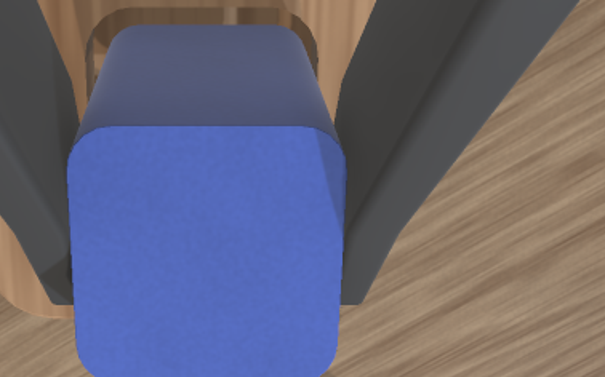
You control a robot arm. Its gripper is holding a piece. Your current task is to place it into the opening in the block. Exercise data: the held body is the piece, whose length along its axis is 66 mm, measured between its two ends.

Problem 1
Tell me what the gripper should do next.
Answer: It's lined up and straight, so guide it straight in.
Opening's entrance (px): [201, 127]
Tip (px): [206, 126]
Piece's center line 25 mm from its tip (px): [206, 167]
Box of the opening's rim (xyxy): [82, 6, 320, 237]
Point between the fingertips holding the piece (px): [206, 229]
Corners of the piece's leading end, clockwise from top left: [105, 24], [307, 24], [300, 220], [113, 220]
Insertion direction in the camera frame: [0.01, -0.49, 0.87]
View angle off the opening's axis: 14°
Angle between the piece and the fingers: 45°
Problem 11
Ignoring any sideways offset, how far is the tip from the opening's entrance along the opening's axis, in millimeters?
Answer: Hard to tell from nearly end-on: roughly 0 to 5 mm. A look from the side would help.
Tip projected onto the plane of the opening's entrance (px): [206, 126]
